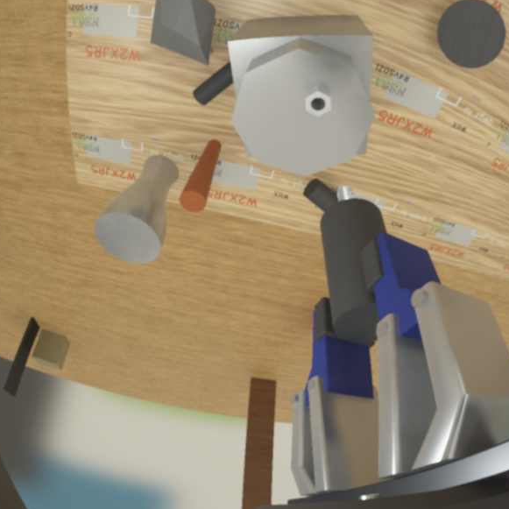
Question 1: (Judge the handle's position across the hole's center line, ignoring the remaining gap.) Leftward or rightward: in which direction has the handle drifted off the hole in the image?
Rightward
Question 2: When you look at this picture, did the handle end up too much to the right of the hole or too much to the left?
right
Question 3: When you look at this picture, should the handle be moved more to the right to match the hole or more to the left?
left
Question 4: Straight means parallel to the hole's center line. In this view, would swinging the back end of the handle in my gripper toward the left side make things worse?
No
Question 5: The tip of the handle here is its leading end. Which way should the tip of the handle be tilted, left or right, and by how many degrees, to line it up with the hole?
Right, 3 degrees
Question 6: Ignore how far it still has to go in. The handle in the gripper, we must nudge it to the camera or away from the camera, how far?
To the camera, 15.2 mm.
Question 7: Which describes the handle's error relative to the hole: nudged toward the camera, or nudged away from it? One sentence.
It's nudged away from the camera.
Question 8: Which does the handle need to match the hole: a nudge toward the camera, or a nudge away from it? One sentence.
It needs a nudge toward the camera.
